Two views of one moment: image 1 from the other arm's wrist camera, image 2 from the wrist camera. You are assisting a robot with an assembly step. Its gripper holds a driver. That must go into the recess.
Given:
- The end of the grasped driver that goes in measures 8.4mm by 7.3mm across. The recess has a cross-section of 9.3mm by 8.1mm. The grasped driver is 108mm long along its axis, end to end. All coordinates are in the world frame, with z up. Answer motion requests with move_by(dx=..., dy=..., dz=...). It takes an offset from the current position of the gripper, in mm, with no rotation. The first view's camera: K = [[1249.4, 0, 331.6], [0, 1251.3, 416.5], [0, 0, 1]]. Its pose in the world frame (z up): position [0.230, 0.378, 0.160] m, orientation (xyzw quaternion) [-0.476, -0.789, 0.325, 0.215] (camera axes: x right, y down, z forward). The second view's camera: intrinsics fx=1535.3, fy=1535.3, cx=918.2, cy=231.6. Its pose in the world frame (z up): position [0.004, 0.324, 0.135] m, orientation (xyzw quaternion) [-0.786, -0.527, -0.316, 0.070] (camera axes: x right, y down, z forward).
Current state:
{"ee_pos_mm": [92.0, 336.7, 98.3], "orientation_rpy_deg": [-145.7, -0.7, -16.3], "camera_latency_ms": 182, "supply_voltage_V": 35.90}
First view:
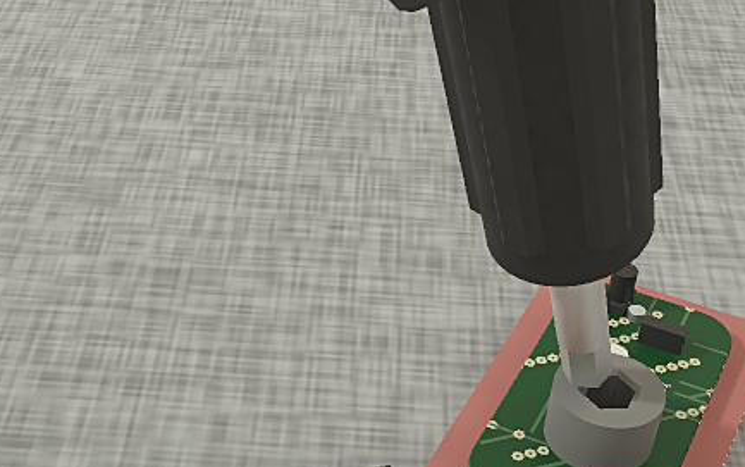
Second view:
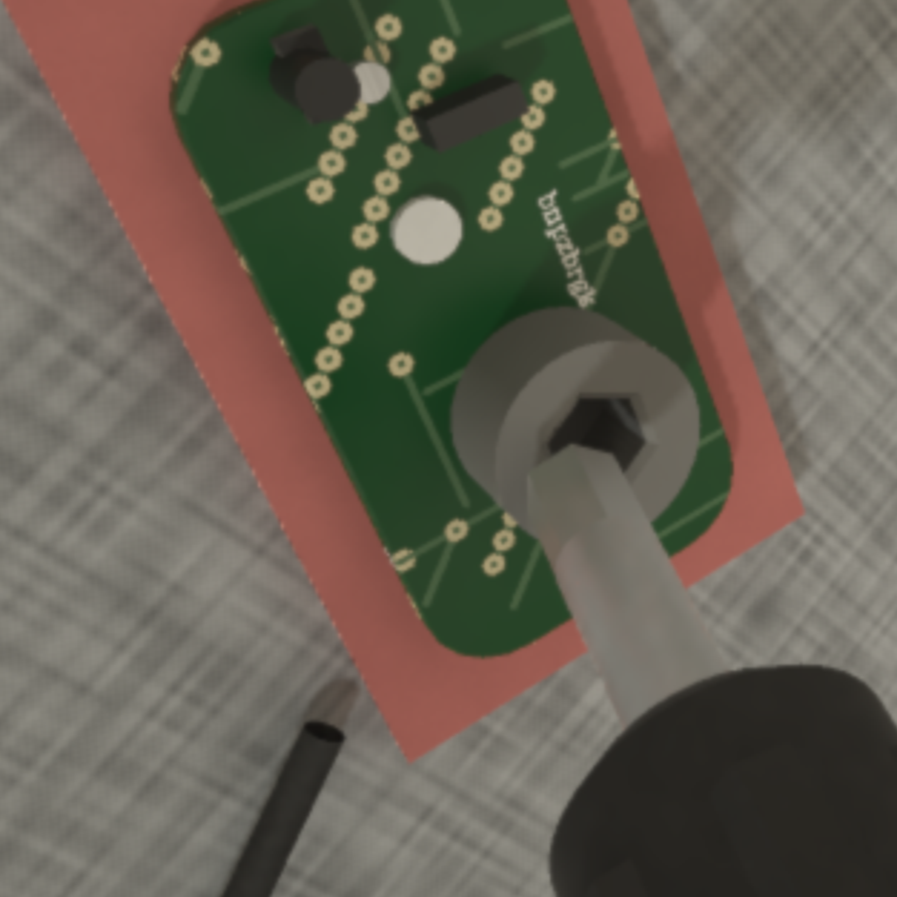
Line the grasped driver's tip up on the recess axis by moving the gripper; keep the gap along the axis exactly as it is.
move_by(dx=-0.1, dy=4.2, dz=0.0)
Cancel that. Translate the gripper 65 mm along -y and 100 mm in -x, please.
move_by(dx=-100.0, dy=-65.0, dz=0.0)
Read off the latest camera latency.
182 ms
